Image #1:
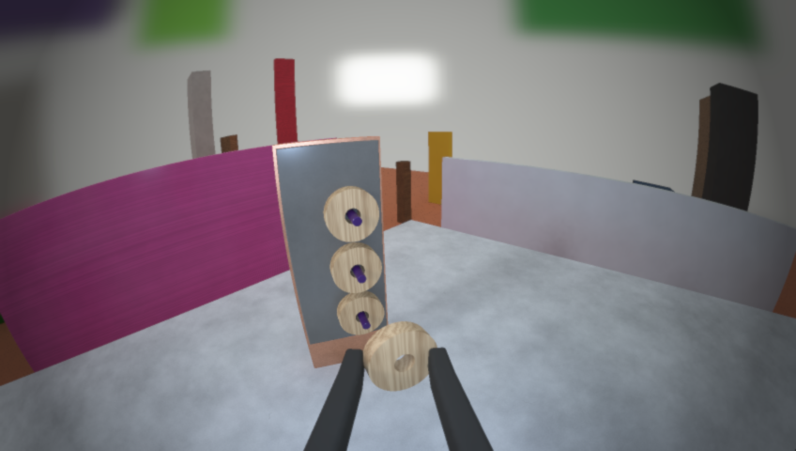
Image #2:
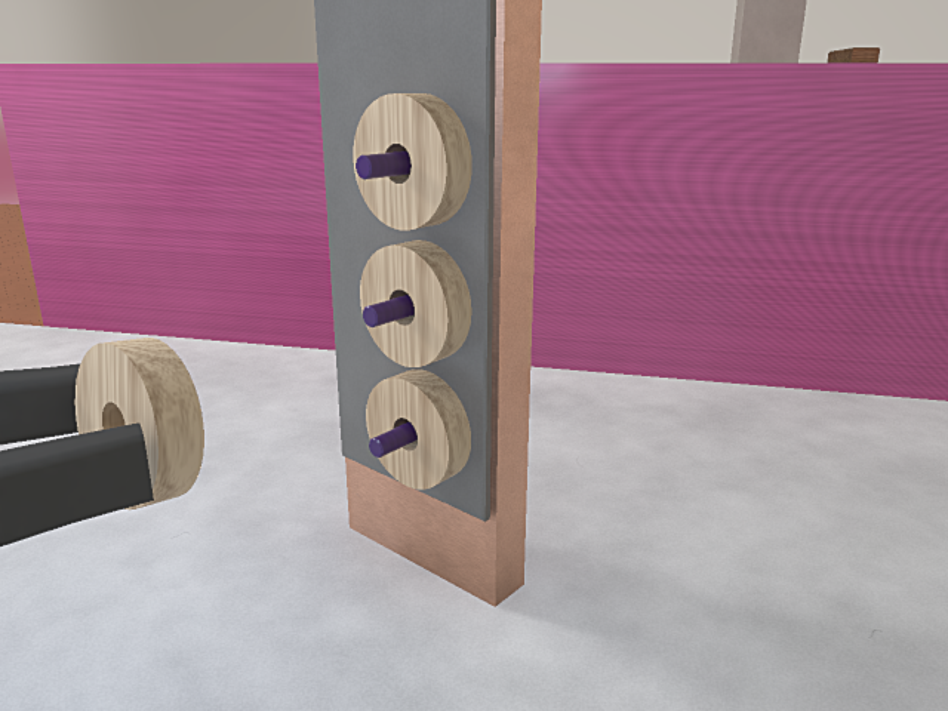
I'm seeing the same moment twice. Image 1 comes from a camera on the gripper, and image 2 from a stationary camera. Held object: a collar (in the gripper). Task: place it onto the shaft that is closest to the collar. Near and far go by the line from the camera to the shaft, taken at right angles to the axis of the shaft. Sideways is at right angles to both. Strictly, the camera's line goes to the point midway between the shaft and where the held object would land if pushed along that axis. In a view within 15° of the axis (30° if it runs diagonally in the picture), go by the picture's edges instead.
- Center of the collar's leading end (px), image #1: (396, 351)
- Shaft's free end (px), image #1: (362, 279)
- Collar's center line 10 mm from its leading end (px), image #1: (404, 362)
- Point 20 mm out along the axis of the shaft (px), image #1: (370, 294)
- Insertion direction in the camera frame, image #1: [-0.36, -0.30, 0.88]
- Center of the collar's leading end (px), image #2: (159, 417)
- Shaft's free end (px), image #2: (369, 317)
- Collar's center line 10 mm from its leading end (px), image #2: (117, 426)
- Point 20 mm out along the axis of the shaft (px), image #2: (313, 333)
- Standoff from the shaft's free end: 65.4 mm
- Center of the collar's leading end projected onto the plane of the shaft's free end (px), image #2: (370, 347)
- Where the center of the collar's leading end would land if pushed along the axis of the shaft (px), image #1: (363, 291)

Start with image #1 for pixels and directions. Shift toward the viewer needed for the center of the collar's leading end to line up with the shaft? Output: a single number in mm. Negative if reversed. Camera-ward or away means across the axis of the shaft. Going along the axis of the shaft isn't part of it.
8.8

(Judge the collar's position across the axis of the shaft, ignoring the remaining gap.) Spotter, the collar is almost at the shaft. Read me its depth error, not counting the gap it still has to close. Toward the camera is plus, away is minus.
-8.8 mm

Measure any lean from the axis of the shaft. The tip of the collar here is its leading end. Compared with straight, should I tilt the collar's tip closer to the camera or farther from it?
Closer to the camera.

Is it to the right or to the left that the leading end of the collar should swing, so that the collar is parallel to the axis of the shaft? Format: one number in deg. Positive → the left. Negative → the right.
-3

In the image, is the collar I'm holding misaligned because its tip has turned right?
No
